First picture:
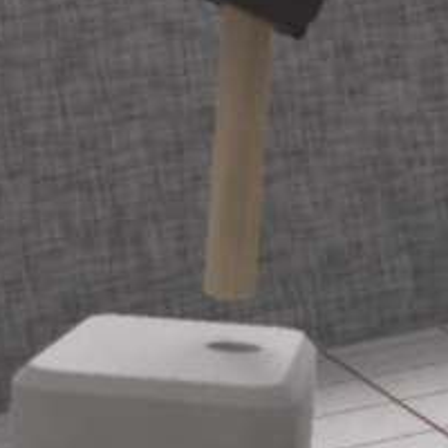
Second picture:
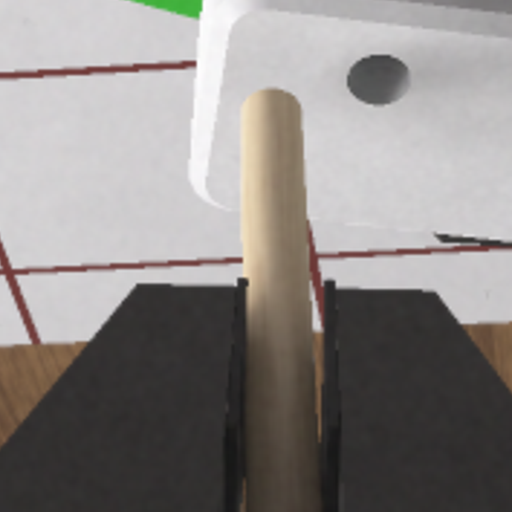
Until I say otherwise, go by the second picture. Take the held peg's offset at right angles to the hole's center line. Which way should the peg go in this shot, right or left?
It should go right.
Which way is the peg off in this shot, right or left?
It's off to the left.
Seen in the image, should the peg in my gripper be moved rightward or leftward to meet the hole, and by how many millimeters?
Rightward, 8.8 mm
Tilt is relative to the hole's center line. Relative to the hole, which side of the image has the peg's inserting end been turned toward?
Left
